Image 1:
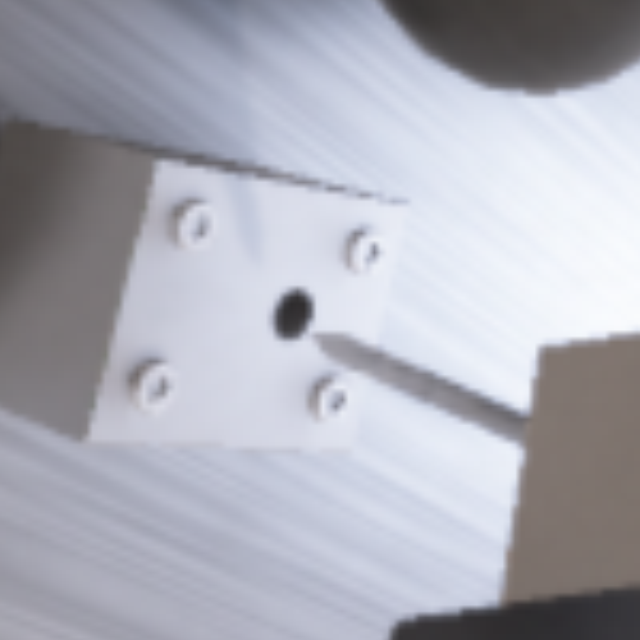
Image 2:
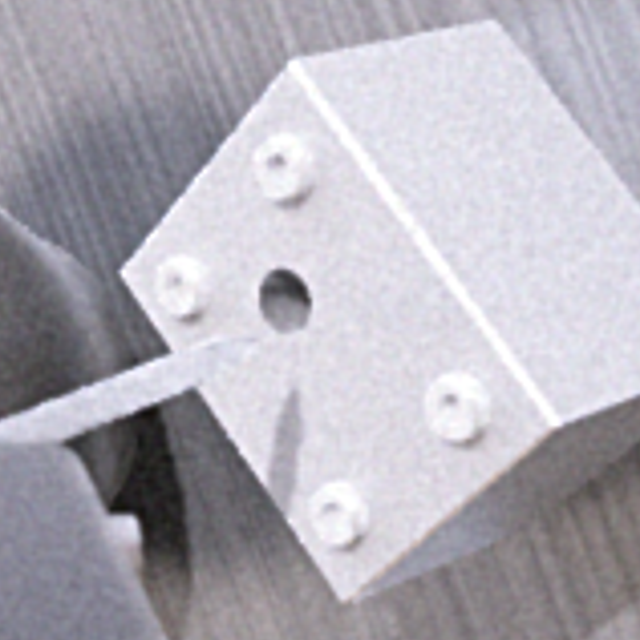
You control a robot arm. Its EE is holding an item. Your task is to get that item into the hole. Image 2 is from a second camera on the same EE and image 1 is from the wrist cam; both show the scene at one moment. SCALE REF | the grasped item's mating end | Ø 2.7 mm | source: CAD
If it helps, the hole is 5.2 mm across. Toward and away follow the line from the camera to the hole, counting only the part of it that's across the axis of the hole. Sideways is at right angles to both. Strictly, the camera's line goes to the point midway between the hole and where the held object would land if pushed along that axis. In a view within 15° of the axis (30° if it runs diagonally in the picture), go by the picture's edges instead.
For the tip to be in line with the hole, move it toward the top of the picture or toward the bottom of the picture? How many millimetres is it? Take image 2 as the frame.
2.2 mm up

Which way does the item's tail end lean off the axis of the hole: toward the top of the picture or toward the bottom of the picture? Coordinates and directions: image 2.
down

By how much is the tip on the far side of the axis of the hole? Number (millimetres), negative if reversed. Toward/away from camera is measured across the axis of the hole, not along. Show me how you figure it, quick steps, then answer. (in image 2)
Image 2: tip at [256, 340], hole at [284, 301]
Image 1: tip at [311, 335], hole at [293, 314]
Let g be the gap along the axis, d the offset away from image 2's camera, and s the offset downward in image 2
s ≈ 2.2 mm
In image 2 it looks 2.7 mm out along the axis: 0.67 g + 0.74 d - 0.01 s = 2.7
In image 1 it looks 1.3 mm across the axis (down is positive): -0.96 d - 0.27 s = 1.3
Solving: g = 6.2 mm, d = -2.0 mm
So: -2.0

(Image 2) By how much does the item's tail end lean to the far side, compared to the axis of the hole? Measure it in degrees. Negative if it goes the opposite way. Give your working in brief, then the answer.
If it were straight, the item would be seen about 43° from end-on
It's seen about 39° from end-on
Its tail end leans 43 - 39 = 4° to the near side, so its tip points to the far side
So: -4
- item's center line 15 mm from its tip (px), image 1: [410, 379]
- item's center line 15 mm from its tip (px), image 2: [126, 393]
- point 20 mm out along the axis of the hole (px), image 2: [96, 357]
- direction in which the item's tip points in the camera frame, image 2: [0.72, -0.31, 0.62]
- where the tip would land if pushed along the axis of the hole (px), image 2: [311, 323]
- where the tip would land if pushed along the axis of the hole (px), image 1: [269, 321]

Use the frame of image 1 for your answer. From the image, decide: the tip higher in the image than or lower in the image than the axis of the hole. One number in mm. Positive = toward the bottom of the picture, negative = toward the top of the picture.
1.3

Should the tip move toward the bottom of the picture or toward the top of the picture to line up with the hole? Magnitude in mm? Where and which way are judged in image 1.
1.3 mm up
